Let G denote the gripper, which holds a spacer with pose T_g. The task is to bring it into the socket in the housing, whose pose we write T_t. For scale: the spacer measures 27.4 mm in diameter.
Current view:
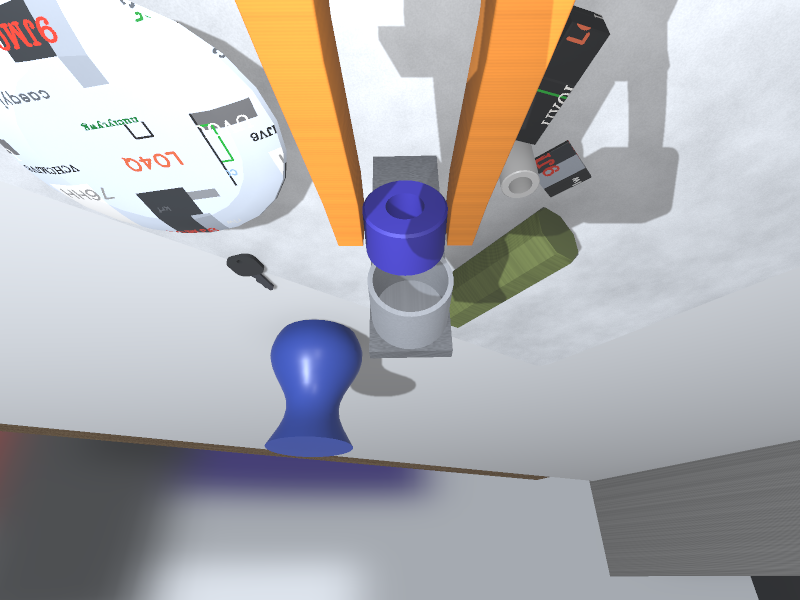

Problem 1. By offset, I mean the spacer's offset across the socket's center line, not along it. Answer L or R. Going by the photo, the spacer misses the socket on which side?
L

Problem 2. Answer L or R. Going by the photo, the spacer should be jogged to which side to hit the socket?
R

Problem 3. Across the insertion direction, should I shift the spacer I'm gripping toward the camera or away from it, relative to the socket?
I should shift it toward the camera.

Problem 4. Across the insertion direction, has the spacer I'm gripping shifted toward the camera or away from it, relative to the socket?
It has shifted away from the camera.

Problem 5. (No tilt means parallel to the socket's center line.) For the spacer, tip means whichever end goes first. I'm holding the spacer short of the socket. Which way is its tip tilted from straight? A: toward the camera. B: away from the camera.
A
